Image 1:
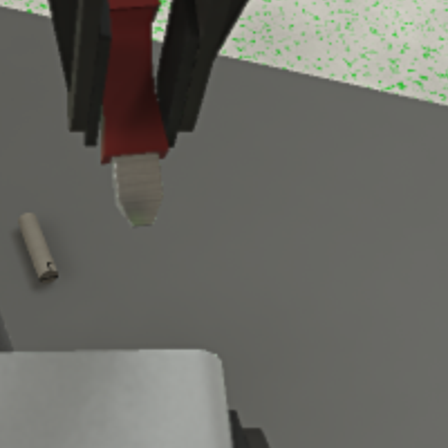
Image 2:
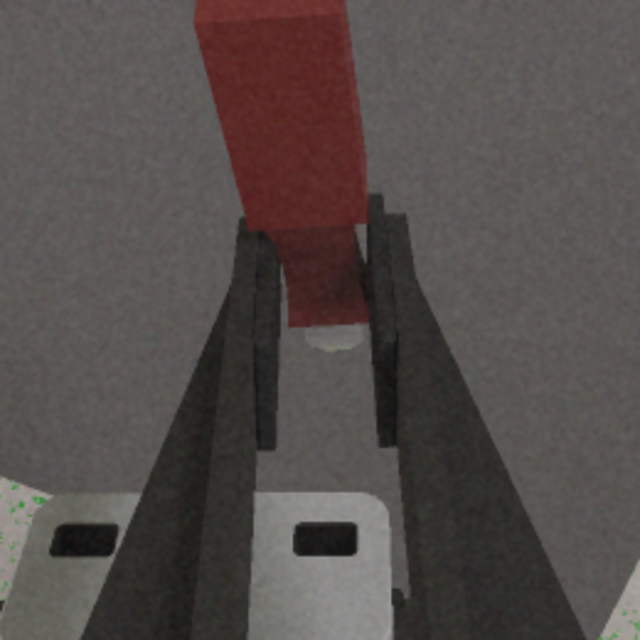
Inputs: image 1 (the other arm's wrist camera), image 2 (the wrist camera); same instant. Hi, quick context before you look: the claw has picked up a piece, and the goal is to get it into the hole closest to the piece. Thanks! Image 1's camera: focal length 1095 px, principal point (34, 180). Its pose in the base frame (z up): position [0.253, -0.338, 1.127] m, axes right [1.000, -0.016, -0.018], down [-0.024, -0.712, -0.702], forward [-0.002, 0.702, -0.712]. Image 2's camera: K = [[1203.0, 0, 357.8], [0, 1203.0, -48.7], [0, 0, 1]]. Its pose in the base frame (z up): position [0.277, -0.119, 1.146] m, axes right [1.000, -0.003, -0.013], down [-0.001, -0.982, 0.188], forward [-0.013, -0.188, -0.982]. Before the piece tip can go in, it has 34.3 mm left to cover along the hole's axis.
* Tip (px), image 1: (142, 225)
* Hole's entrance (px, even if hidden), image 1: (145, 402)
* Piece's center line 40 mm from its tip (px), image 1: (117, 9)
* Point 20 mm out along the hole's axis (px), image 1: (136, 288)
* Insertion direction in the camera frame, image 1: [0.02, 0.83, -0.56]
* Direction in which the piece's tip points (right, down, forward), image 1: [0.10, 0.98, -0.18]
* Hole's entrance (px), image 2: (325, 538)
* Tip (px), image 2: (338, 343)
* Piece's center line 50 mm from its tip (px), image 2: (298, 138)
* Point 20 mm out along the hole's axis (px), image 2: (323, 436)
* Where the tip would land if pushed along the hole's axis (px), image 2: (340, 522)
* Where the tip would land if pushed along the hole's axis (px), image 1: (158, 409)
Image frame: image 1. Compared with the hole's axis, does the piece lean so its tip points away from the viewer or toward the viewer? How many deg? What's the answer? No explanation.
Away, 23.9°
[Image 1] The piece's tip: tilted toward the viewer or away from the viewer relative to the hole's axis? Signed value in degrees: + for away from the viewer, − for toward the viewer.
23.9
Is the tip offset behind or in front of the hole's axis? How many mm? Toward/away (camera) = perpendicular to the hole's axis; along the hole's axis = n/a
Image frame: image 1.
Behind, 3.4 mm
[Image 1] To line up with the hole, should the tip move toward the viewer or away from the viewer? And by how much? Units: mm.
Toward, 3.4 mm
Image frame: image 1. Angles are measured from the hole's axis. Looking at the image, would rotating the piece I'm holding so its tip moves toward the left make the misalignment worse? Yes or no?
No
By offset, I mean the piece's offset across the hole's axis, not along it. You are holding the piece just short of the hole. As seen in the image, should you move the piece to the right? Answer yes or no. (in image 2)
No
